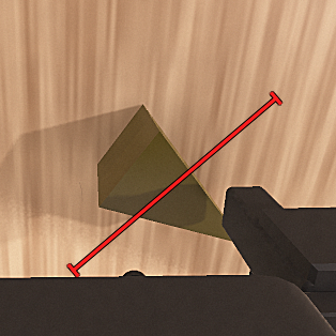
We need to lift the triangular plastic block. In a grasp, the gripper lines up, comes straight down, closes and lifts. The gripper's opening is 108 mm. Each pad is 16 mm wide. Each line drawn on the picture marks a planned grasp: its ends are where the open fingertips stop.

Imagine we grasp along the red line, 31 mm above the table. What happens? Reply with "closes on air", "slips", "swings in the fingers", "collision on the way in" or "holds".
holds
